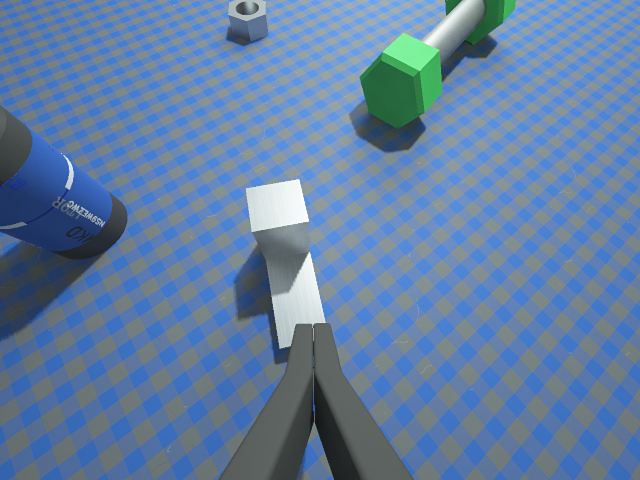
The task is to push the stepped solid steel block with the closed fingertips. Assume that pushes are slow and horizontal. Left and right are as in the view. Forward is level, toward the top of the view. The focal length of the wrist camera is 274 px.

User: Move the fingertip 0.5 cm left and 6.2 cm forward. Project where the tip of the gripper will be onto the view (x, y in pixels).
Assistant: (304, 213)

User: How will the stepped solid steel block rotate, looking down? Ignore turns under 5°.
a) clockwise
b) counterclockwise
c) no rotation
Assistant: b

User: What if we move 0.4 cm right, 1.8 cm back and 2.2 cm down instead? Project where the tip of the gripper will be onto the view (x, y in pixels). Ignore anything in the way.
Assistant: (321, 390)
